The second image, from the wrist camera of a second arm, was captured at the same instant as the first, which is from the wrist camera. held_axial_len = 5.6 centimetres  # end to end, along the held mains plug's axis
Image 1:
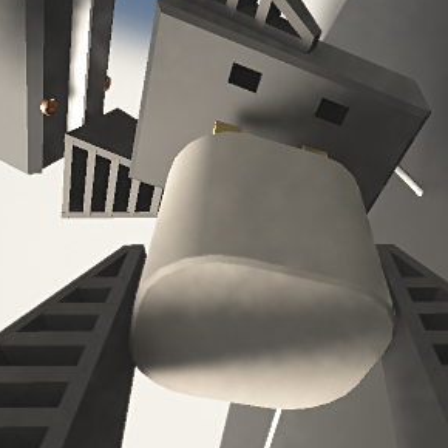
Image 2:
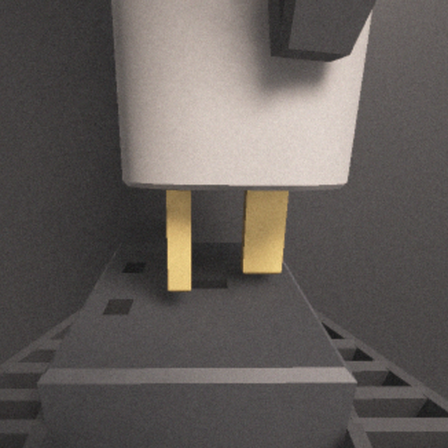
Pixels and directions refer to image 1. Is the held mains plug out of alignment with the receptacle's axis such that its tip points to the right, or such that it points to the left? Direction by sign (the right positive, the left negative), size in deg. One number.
-5
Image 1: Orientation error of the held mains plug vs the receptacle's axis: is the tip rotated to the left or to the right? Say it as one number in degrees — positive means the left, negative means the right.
5
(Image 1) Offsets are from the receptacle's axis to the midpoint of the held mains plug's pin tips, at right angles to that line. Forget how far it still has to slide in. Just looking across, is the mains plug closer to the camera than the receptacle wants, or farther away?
farther away
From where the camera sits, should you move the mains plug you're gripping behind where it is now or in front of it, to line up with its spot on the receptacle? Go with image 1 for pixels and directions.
In front
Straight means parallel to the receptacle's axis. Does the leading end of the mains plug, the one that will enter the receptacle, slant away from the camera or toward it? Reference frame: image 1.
toward
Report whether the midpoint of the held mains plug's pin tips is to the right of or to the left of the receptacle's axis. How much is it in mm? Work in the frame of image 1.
left, 2.3 mm
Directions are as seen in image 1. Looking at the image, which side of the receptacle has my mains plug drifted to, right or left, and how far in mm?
Left, 2.3 mm
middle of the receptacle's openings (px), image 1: [275, 131]
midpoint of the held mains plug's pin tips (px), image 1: [259, 175]
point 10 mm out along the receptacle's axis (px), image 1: [272, 149]
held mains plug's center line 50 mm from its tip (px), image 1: [259, 323]
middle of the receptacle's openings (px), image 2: [171, 284]
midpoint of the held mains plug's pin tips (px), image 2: [225, 272]
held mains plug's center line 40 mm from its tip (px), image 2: [233, 44]
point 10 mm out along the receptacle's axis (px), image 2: [169, 238]
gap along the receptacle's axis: 2.8 mm
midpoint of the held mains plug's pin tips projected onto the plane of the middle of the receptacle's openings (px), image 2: [224, 284]
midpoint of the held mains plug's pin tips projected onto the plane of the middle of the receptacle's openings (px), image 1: [260, 169]
